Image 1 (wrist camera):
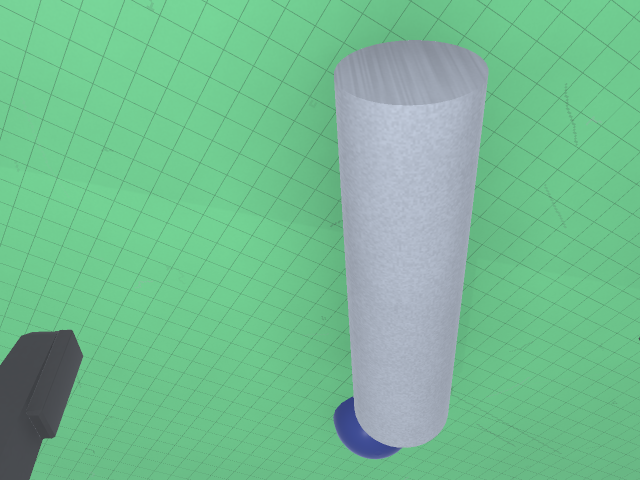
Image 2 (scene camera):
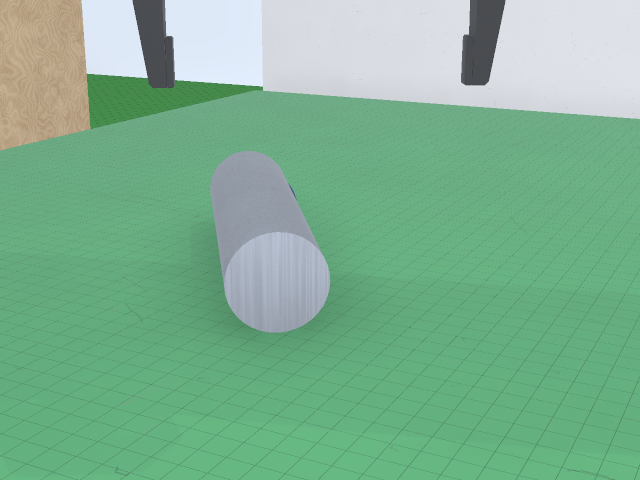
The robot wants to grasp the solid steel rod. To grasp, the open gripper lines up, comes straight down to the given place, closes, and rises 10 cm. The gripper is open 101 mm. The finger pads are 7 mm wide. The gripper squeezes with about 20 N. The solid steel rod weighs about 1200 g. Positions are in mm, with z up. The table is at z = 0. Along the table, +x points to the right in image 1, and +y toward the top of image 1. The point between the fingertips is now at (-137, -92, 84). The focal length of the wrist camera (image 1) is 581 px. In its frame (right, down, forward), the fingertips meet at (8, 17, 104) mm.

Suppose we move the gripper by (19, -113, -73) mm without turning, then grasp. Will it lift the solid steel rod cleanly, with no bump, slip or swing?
No

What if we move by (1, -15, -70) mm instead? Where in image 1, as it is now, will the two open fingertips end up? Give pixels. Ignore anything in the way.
(165, 186) and (516, 178)
